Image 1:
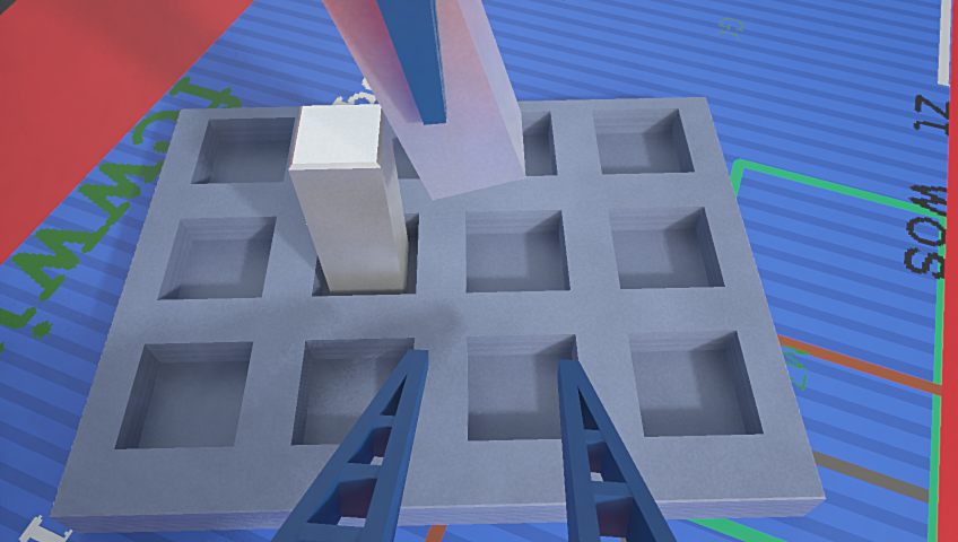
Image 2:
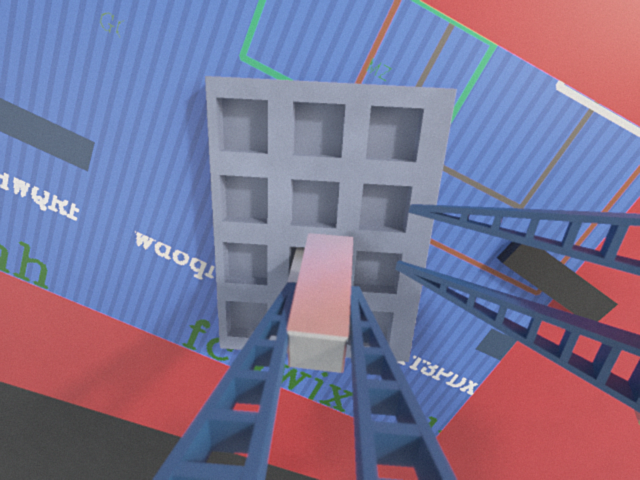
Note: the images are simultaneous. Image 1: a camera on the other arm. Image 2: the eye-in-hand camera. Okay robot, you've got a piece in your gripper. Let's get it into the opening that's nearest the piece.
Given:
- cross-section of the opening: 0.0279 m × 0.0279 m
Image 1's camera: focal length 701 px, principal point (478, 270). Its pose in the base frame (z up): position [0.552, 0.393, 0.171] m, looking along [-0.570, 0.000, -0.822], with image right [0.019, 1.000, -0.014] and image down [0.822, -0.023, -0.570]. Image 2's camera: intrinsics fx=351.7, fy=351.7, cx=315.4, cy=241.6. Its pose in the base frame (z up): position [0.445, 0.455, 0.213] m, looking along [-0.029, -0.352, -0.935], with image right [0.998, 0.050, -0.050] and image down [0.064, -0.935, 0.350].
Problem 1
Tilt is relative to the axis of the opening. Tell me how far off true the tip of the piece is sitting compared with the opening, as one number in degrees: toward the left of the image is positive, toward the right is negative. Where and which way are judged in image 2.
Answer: -2°
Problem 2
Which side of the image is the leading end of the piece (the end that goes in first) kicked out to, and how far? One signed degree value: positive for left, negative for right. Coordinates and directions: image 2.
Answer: -2°
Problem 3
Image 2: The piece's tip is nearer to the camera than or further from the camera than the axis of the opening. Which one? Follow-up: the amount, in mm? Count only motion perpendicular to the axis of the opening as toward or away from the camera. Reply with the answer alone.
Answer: further, 9.1 mm
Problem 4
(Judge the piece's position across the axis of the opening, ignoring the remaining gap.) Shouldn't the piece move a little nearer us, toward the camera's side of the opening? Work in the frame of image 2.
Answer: Yes
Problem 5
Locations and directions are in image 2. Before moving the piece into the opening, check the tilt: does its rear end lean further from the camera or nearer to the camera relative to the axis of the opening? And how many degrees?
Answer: further, 17°
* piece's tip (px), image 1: (479, 158)
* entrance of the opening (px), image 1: (515, 249)
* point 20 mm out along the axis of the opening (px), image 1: (518, 202)
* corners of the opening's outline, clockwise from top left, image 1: (465, 211), (561, 209), (570, 290), (466, 292)
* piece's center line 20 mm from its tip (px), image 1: (446, 85)
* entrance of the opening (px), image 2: (314, 204)
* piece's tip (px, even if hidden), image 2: (329, 251)
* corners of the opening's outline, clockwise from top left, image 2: (290, 179), (339, 182), (336, 228), (289, 225)
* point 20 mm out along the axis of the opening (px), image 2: (312, 213)
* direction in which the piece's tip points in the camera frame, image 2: [0.11, -0.61, 0.79]
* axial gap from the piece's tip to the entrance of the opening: 47.0 mm
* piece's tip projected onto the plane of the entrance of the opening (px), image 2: (330, 221)
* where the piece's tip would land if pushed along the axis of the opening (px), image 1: (481, 281)
